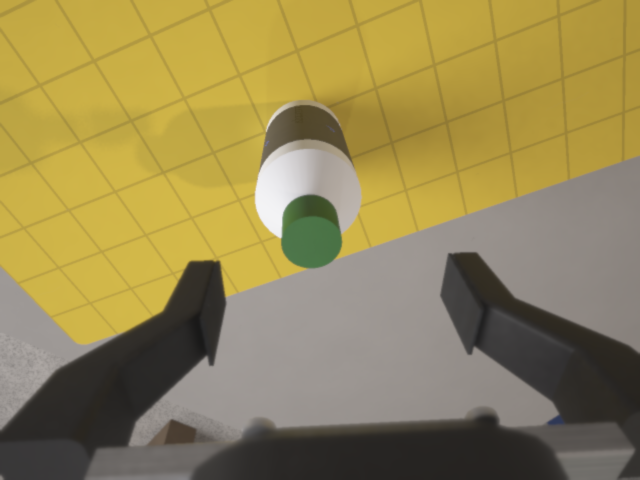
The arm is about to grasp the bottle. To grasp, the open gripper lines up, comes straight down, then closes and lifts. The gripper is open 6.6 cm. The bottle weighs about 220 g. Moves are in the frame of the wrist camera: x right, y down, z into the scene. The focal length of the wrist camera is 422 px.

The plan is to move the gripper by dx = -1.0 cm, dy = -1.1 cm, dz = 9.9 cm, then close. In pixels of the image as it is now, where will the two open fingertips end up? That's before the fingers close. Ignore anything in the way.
[247, 242] and [371, 239]

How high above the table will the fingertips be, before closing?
12.1 cm

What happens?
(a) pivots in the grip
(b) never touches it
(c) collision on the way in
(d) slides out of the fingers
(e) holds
d
